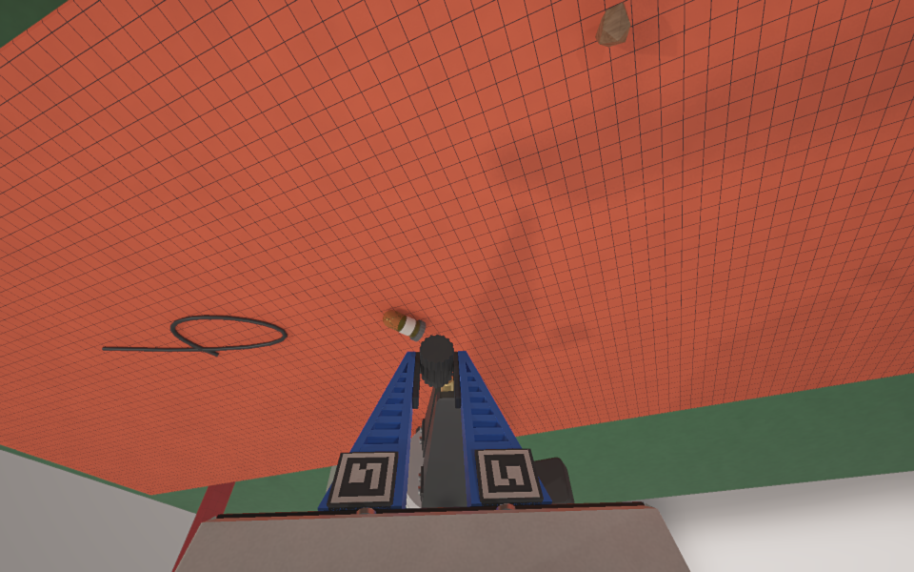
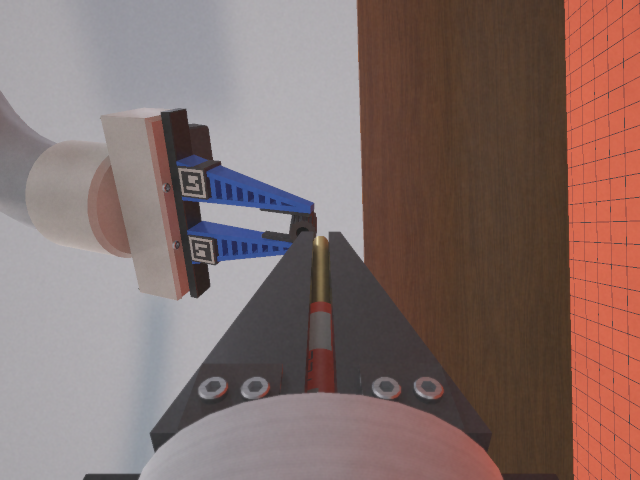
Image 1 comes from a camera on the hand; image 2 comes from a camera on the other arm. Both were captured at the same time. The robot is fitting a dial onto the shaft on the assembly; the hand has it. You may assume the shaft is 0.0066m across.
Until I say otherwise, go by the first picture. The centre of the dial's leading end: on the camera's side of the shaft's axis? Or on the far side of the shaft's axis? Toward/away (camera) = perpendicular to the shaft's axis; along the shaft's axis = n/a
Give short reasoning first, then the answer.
The first picture: leading end at (436, 373), shaft at (447, 379)
The second picture: leading end at (302, 233), shaft at (320, 241)
Let g be the gap along the axis, d the offset away from the first picture's camera, and s the offset to the right in the first picture
s ≈ -5.1 mm
In the first picture it looks 2.2 mm out along the axis: 0.5 g + 0.86 d + 0.02 s = 2.2
In the second picture it looks -9.2 mm across the axis (right is positive): 1.0 d - 0.03 s = -9.2
Solving: g = 20.7 mm, d = -9.4 mm
=> camera's side

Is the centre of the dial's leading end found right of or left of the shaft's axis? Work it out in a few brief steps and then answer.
Leading end at (436, 373), shaft at (447, 379)
Gap along the axis ≈ 20.6 mm
Pushed straight on, it lands at (436, 396)
Its miss has a component of 10.4 px left
Scale that way ≈ 2.04 px/mm
Offset = 10.4 / 2.04 = 5.1 mm
=> left

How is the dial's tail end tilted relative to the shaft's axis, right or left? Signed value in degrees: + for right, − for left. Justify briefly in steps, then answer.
Leading end at (436, 373)
10 mm back along its center line: (436, 361)
If it were straight, that would be at (436, 361)
The difference has a component of 0.0 px right
At about 2.36 px/mm, that's 0.0 / 2.36 = 0.0 mm
Its tail end leans asin(0.0 / 10) = 0° that way
=> 0
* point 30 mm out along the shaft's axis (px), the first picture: (448, 344)
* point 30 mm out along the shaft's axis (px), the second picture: (321, 216)
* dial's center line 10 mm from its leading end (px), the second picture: (303, 225)
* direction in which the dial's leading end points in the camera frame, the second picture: [0.00, 0.43, -0.90]
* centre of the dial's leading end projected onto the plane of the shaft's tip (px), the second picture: (300, 252)

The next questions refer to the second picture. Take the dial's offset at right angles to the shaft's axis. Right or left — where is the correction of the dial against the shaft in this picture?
Right

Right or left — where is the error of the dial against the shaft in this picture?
Left

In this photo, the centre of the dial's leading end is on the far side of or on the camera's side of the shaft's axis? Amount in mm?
5.9 mm to the far side
